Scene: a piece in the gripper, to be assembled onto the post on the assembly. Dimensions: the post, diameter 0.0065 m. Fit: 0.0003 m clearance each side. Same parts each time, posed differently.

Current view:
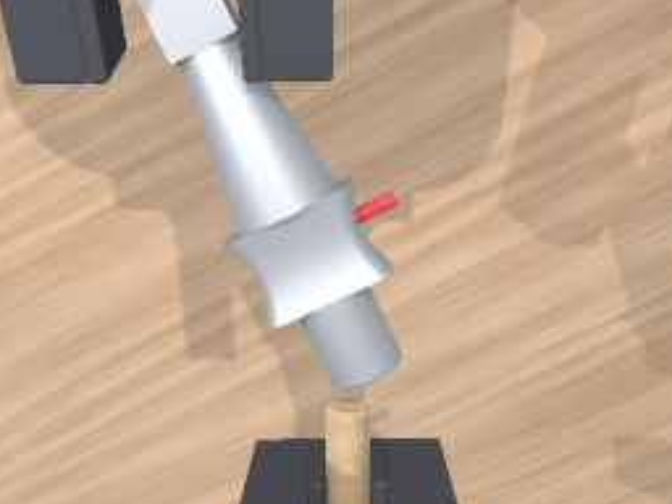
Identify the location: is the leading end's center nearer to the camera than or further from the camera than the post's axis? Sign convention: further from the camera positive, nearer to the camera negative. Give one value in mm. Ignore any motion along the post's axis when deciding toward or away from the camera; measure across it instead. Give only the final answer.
-0.6
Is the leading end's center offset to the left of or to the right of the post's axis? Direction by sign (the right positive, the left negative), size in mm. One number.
3.0
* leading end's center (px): (368, 371)
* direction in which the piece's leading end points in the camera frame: [0.43, 0.86, 0.27]

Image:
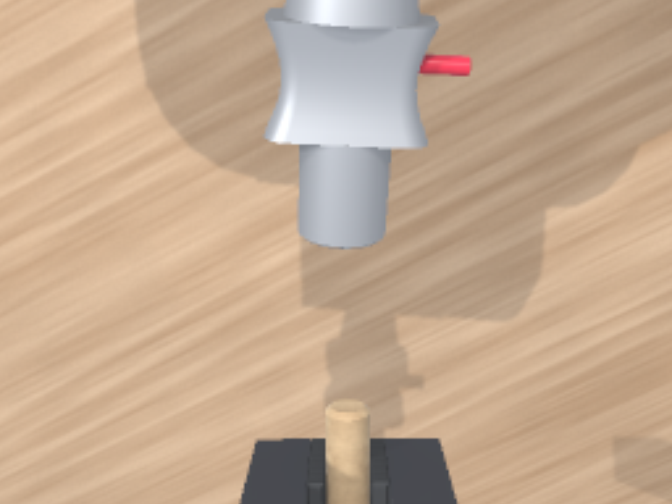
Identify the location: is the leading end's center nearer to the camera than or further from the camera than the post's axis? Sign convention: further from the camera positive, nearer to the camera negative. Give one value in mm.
-8.3
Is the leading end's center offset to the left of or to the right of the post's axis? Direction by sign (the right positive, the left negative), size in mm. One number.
-0.6
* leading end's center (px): (341, 232)
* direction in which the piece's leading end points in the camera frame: [-0.04, 0.87, 0.49]

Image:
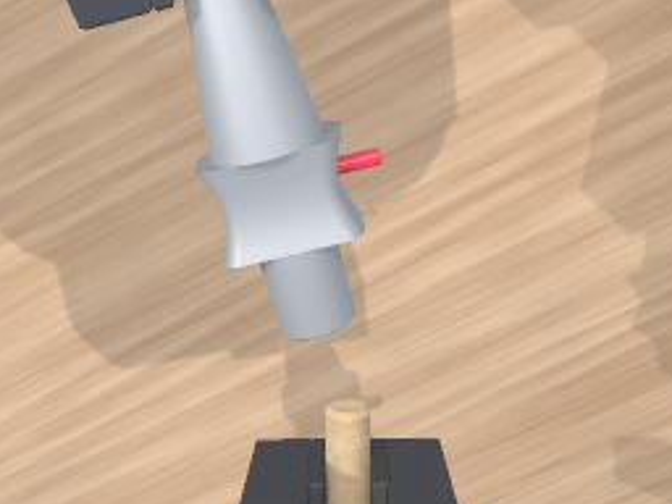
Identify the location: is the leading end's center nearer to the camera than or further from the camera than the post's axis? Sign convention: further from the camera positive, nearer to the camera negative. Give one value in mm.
-0.4
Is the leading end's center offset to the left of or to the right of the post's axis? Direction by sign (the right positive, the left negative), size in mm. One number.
-3.9
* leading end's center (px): (318, 320)
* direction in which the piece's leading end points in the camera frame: [0.24, 0.85, 0.47]

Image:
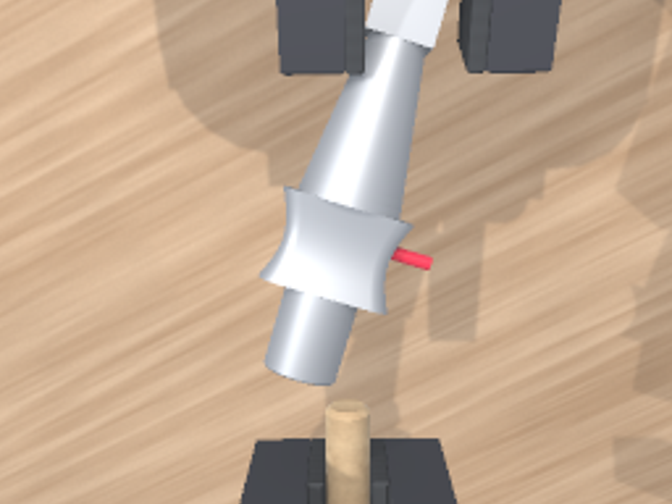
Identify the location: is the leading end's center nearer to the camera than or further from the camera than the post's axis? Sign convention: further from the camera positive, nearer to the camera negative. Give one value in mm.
2.5
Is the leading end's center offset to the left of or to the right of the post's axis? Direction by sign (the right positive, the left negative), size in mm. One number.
-6.8
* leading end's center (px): (299, 373)
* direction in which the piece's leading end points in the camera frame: [-0.28, 0.94, 0.19]

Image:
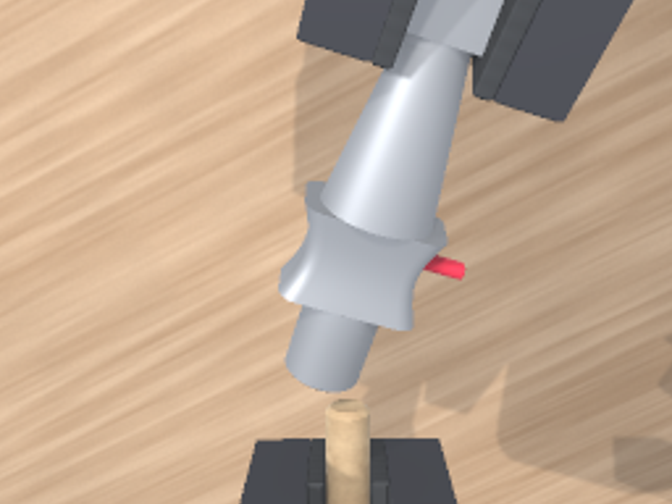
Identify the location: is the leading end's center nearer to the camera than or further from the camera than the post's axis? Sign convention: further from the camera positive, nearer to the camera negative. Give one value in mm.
0.0
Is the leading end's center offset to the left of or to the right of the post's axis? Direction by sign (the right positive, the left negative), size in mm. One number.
-3.7
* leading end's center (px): (321, 370)
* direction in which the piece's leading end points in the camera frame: [-0.29, 0.80, 0.52]

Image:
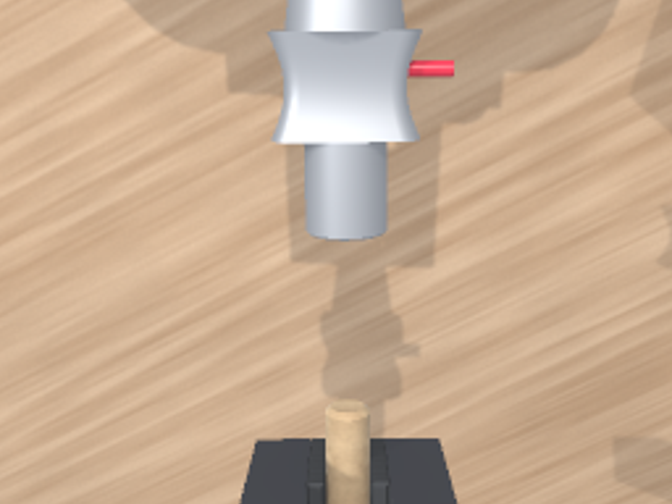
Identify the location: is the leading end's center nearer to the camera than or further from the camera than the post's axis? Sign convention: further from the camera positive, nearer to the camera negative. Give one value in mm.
0.0
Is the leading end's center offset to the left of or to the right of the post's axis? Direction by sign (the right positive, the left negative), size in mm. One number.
0.0
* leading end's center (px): (346, 231)
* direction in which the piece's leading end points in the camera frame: [0.01, 0.93, 0.37]
